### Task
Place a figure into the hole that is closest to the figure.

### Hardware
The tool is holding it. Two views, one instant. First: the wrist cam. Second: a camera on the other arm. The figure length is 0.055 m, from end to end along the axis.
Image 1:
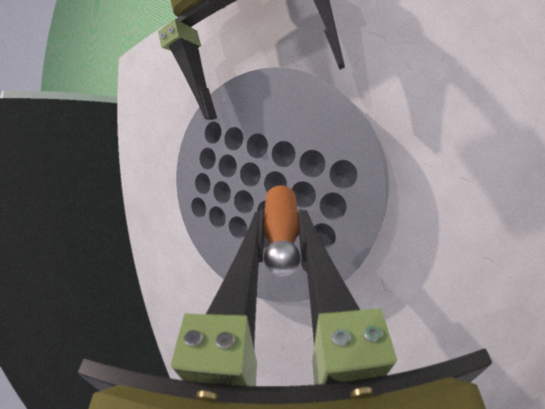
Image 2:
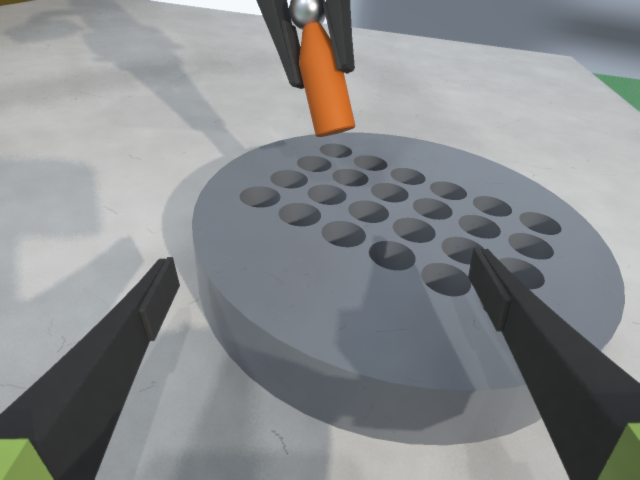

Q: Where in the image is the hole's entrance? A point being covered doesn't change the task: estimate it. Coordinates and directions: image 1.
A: (303, 194)

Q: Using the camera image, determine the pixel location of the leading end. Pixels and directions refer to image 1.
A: (280, 198)

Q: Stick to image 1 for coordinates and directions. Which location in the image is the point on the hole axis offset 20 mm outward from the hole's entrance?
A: (290, 199)

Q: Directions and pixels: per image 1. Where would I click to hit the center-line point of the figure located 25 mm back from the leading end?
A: (281, 225)

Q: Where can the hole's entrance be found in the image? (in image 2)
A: (327, 194)

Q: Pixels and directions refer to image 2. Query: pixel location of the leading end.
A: (335, 132)

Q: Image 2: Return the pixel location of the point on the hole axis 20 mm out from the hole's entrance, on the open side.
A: (331, 153)

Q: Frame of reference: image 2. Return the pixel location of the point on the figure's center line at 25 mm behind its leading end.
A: (321, 68)

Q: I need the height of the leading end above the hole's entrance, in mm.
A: 30.1

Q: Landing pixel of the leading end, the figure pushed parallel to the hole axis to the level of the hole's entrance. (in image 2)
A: (328, 196)

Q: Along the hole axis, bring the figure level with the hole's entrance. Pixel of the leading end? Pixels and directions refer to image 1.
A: (301, 192)

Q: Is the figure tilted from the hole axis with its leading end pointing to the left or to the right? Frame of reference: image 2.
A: Right

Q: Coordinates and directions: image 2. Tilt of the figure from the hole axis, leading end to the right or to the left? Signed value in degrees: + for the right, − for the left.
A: 20

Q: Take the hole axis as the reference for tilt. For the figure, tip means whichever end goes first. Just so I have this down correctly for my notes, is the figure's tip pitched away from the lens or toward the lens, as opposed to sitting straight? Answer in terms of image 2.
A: Toward

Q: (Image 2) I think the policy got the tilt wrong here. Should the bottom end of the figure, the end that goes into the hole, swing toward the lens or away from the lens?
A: away

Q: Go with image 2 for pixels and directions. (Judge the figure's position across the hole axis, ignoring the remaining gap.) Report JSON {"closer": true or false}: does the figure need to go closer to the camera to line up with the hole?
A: {"closer": false}

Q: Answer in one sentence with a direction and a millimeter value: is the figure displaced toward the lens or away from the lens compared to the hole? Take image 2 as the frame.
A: It is displaced 1.8 mm toward the lens.
